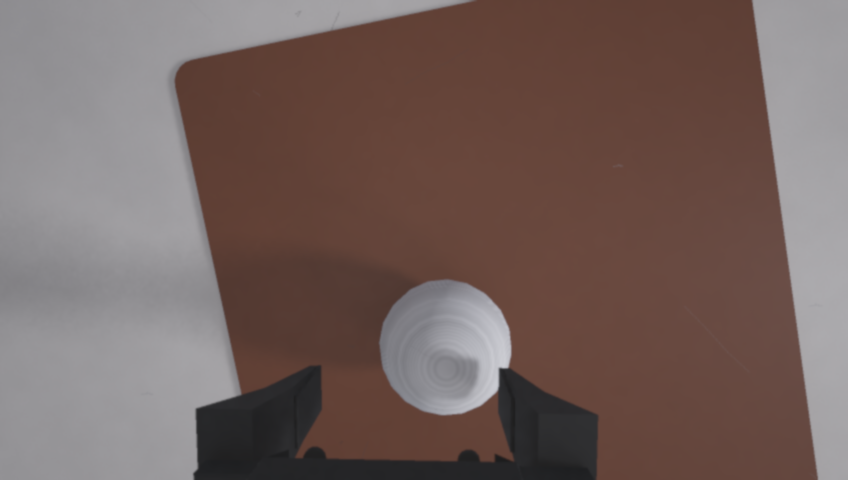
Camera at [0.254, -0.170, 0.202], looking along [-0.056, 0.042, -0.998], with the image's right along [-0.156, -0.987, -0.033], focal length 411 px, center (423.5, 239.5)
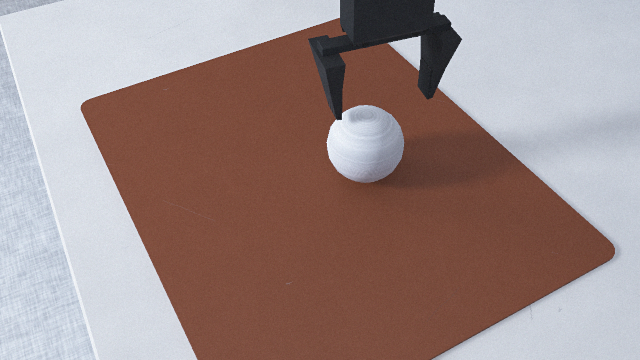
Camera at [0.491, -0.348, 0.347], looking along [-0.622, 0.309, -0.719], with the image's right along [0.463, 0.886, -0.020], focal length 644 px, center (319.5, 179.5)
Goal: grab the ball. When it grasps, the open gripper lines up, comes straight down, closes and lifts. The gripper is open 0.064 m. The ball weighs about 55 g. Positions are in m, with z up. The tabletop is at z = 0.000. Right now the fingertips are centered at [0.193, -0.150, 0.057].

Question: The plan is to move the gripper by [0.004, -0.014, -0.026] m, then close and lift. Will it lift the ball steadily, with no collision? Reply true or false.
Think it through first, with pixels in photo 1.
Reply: Open fingertips: [368, 347] and [520, 349]
Their height above the table: 0.031 m
Way in: clear.
The fingers overlap it by 0.024 m from their tips.
Width at the pads: 0.054 m
Once gripped, the pads press on it about 10° from head-on.
Weight: about 55 g
Center of mass: [444, 344], 0.000 m horizontally from the middle of where it's gripped
The pads can hold that.
Answer: true

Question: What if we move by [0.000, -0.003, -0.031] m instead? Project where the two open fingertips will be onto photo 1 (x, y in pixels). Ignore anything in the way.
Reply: [348, 356] and [495, 357]

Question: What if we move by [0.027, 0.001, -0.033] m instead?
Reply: [329, 296] and [474, 297]

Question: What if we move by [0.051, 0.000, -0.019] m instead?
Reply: [313, 246] and [472, 246]

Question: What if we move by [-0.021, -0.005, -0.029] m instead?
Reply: [359, 403] and [506, 405]

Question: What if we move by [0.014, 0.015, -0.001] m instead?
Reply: [276, 354] and [451, 356]
